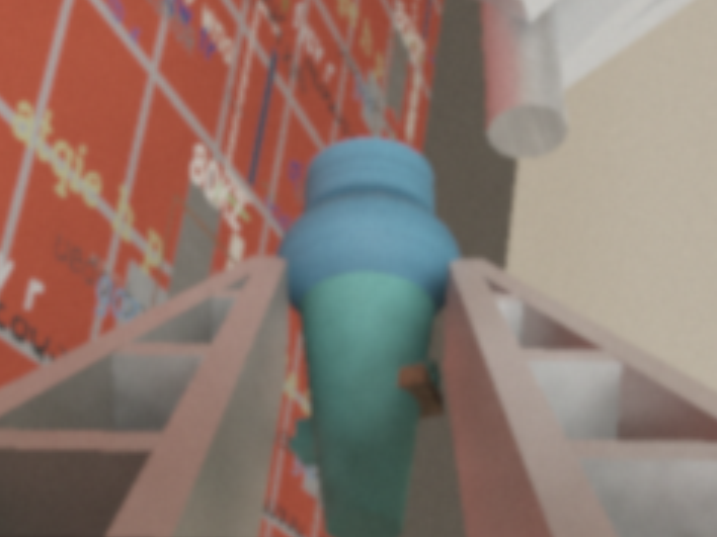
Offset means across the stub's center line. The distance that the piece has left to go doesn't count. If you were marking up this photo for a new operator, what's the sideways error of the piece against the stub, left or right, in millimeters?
Left, 21.9 mm
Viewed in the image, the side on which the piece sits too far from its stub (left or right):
Left
